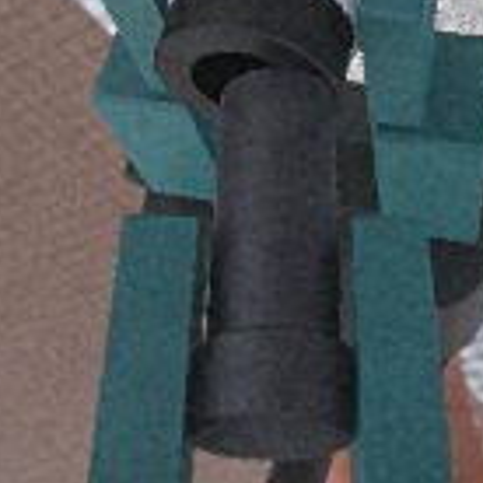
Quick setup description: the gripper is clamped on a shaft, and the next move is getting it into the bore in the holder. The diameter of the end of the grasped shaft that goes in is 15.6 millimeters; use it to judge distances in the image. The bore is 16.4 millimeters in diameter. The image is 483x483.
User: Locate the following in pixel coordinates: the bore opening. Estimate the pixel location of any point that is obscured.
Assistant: (245, 85)

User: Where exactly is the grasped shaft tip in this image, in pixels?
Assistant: (277, 101)

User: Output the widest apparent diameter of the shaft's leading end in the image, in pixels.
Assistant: 113 px

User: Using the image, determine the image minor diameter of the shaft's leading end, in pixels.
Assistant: 64 px

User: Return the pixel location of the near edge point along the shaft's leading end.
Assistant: (286, 68)

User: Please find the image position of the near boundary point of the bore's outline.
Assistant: (253, 55)

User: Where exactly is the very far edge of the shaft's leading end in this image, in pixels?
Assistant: (269, 131)

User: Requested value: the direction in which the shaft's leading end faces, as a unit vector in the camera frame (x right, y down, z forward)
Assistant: [-0.01, -0.78, 0.62]

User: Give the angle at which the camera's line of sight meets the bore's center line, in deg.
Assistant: 60°

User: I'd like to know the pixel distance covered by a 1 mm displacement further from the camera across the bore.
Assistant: 3.6

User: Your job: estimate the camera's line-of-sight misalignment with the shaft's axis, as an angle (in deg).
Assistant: 56°

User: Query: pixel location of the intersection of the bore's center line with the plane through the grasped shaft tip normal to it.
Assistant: (242, 99)

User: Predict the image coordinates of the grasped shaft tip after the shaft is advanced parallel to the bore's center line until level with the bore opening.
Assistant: (280, 88)

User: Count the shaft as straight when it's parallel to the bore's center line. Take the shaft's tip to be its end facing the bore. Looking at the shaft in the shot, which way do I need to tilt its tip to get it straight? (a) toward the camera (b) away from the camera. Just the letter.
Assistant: a

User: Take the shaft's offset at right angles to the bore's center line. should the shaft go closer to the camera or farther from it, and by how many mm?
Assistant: farther from the camera, 2 mm

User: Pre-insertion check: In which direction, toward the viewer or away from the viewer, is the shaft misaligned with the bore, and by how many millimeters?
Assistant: Toward the viewer, 2 mm
